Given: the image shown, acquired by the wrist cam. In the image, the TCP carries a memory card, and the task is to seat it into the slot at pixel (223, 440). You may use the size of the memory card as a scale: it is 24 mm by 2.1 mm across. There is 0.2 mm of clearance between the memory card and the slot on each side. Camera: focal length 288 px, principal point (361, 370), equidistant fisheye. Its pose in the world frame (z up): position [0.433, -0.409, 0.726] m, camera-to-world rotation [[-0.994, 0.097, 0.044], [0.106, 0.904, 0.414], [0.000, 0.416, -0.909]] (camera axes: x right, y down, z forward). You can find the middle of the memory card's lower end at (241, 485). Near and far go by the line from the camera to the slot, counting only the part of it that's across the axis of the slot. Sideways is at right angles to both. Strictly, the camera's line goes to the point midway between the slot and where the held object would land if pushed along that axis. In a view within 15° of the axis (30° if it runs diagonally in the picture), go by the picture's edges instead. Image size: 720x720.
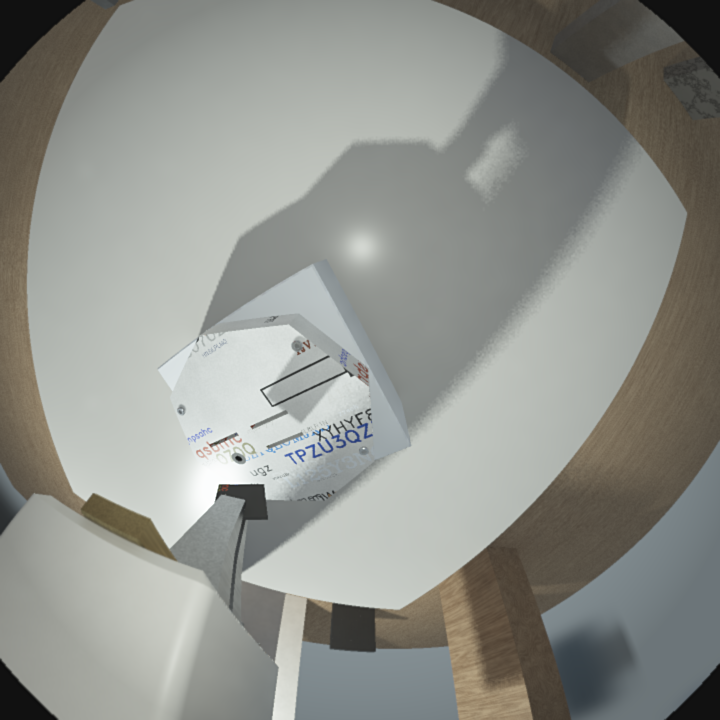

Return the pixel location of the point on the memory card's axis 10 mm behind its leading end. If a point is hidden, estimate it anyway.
(240, 494)
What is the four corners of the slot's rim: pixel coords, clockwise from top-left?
(208, 444), (236, 432), (239, 435), (211, 447)
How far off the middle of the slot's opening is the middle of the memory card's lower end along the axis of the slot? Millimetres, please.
23 mm
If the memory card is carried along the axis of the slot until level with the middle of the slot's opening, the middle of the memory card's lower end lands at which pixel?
(254, 456)
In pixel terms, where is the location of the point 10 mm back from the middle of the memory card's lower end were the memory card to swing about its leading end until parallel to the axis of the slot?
(235, 500)
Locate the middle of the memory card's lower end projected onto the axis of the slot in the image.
(206, 467)
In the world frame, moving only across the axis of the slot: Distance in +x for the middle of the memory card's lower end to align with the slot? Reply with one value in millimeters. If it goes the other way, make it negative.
16
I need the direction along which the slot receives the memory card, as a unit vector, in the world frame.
[0.00, 0.00, -1.00]
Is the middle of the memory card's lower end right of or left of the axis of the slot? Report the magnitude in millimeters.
20 mm right
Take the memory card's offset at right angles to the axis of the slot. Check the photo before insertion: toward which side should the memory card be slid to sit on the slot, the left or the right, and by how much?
The left, 20 mm
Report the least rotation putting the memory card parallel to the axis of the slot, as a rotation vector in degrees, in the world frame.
[-18, 23, 0]
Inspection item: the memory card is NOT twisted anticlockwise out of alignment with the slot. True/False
True
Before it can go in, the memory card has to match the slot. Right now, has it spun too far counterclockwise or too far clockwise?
clockwise
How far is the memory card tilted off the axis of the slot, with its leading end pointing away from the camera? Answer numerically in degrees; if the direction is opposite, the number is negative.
29
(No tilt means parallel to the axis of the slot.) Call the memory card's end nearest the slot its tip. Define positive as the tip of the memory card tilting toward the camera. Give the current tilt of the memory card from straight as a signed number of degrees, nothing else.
-29
